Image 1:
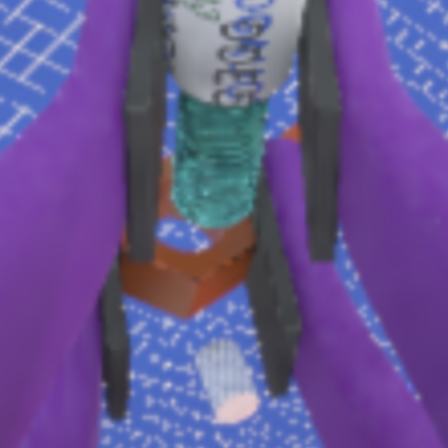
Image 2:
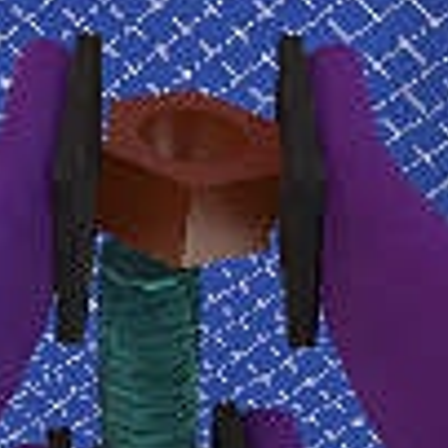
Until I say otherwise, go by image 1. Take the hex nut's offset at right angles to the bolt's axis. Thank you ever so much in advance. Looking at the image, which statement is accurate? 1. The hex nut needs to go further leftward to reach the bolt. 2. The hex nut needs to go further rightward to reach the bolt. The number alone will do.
2
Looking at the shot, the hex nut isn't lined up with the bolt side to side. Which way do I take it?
Right
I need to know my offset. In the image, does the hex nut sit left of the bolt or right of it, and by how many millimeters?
Left of it, 3.0 mm
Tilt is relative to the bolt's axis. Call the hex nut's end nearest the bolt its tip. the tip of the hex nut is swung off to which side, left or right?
right
